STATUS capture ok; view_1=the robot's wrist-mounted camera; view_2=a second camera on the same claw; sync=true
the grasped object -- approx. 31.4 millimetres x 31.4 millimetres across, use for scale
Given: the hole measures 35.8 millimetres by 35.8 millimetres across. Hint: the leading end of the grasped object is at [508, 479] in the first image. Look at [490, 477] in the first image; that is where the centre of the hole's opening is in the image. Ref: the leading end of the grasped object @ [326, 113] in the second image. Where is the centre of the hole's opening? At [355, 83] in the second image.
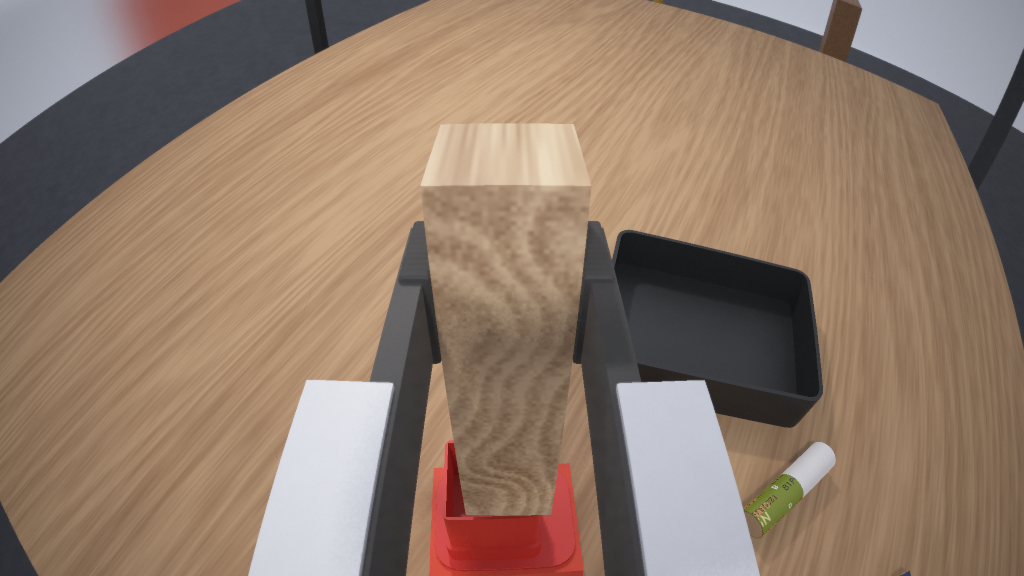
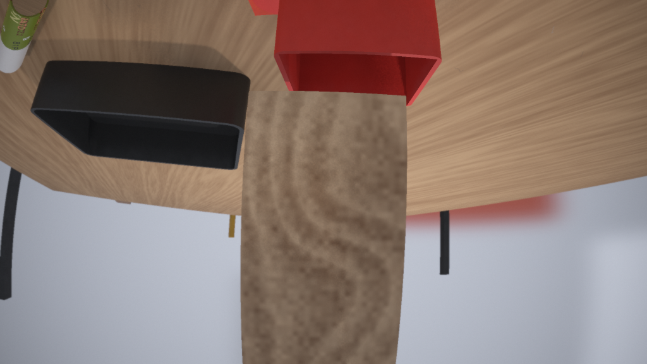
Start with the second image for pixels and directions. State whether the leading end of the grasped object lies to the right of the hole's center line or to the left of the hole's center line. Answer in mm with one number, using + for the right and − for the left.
-7.2
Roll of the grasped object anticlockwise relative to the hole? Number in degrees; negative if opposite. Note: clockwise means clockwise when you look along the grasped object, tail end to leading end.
-3
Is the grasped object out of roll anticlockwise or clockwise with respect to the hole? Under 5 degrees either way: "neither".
neither
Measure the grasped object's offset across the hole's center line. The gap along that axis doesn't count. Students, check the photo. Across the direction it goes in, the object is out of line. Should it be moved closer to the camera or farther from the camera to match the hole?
Farther
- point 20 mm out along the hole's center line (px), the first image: [488, 452]
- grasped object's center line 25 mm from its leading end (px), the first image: [508, 444]
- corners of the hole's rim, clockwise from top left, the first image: [448, 442], [531, 440], [537, 514], [445, 517]
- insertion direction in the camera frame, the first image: [0.00, 0.77, 0.63]
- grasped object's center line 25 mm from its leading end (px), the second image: [323, 217]
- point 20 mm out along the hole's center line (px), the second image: [354, 155]
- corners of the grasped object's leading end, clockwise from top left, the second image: [248, 91], [406, 95], [379, 130], [272, 127]
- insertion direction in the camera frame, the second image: [0.03, -1.00, 0.07]
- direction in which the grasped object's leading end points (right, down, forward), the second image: [0.03, -1.00, 0.07]
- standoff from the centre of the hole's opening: 11.0 mm
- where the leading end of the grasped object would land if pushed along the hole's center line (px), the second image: [328, 72]
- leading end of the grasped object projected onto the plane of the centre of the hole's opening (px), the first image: [508, 492]
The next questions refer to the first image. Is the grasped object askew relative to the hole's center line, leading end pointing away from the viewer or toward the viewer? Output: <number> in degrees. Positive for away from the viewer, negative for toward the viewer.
0
